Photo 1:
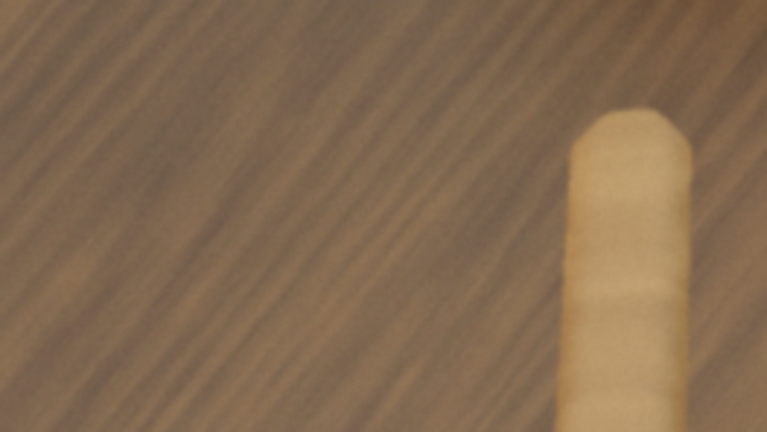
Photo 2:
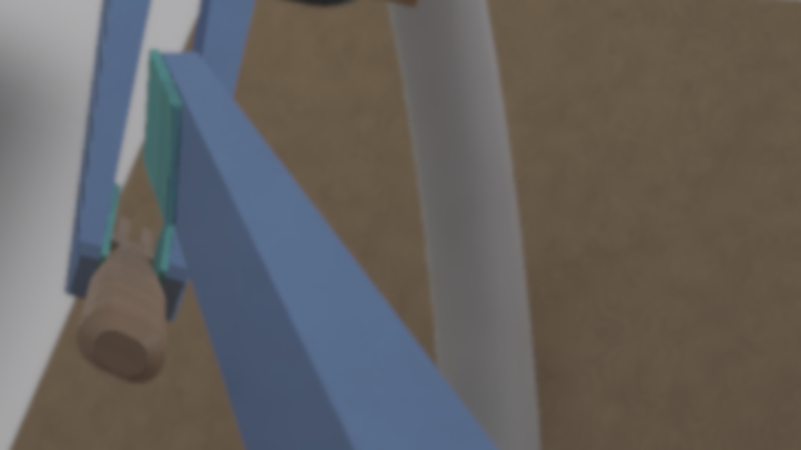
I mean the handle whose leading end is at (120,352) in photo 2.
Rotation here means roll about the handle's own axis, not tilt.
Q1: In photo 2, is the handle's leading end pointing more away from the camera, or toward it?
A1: toward
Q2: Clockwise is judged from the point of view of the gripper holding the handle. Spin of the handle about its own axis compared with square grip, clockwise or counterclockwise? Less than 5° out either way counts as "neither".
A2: counterclockwise
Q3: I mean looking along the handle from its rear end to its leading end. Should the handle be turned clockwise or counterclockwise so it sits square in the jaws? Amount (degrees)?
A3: 11° clockwise
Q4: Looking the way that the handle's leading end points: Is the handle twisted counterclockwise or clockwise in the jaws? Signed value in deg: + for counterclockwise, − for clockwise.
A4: +11
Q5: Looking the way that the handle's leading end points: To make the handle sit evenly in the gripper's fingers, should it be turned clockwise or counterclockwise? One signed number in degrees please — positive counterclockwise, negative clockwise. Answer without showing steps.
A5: -11
